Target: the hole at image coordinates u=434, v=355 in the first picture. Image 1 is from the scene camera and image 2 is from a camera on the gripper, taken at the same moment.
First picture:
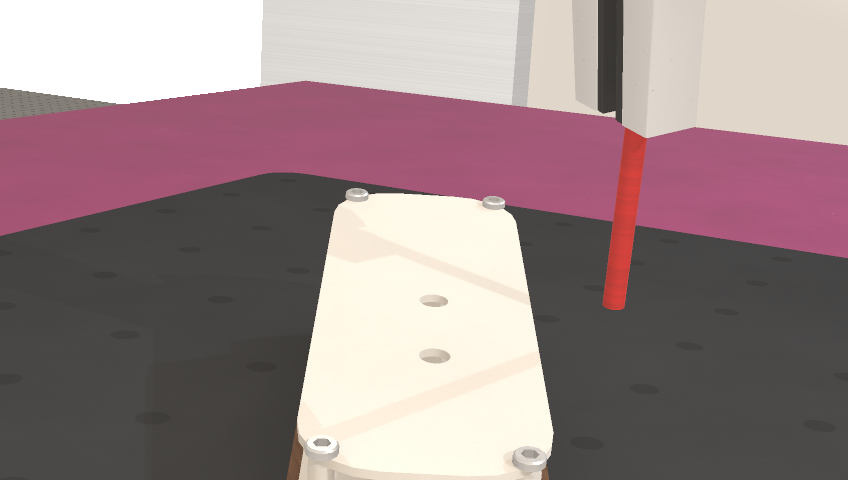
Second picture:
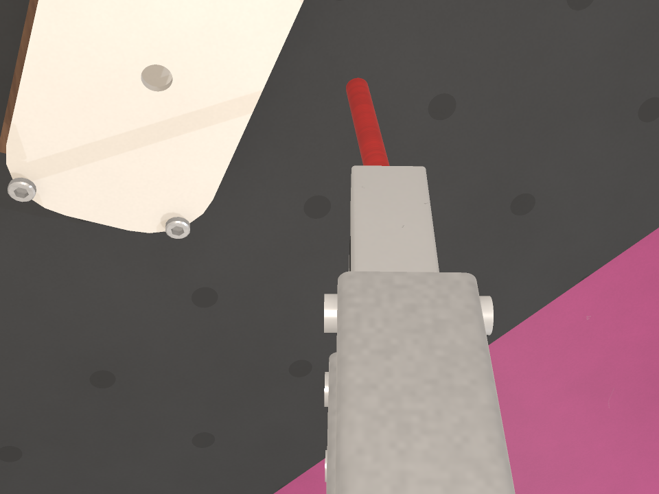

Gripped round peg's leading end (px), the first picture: (613,305)
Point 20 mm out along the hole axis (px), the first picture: (440,269)
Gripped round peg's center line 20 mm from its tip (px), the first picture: (624,221)
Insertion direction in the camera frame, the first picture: [-0.06, 0.92, 0.38]
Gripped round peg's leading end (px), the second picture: (356,87)
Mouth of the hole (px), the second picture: (156,78)
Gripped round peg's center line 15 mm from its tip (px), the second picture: (367,128)
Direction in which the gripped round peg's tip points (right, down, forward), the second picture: [-0.11, -0.69, 0.71]
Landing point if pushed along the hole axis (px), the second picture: (353,72)
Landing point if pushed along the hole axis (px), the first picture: (610,330)
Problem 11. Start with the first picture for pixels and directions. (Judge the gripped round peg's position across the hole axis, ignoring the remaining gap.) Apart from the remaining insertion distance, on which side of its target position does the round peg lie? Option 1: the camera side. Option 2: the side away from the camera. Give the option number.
2
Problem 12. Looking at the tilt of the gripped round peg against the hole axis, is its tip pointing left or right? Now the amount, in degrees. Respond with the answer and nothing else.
0°
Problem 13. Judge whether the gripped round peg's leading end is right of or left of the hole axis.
Right
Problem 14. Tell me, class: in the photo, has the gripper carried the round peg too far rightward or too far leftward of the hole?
It has carried it too far rightward.
